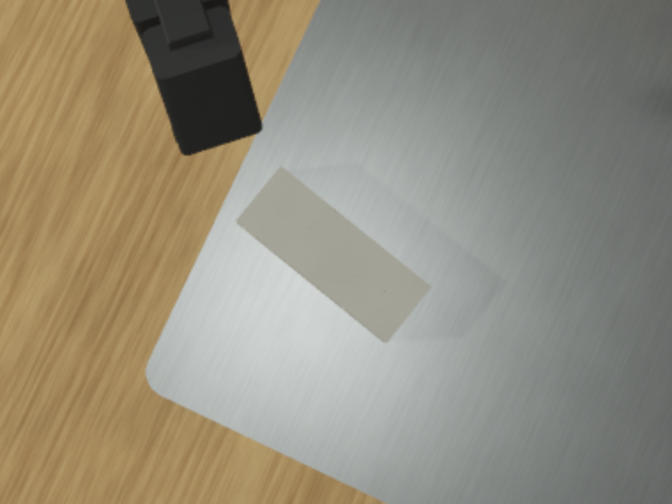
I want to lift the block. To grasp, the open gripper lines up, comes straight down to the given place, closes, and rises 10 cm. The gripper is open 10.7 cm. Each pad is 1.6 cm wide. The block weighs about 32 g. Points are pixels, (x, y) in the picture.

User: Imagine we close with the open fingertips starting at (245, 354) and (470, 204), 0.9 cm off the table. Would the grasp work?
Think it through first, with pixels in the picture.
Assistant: Way in: clear.
The fingers overlap it by 0.8 cm from their tips.
Width at the pads: 3.3 cm
Once gripped, the pads press on it about 5° from head-on.
Weight: about 32 g
Center of mass: (332, 254), 1.4 cm horizontally from the middle of where it's gripped
The pads can hold that.
Answer: Yes
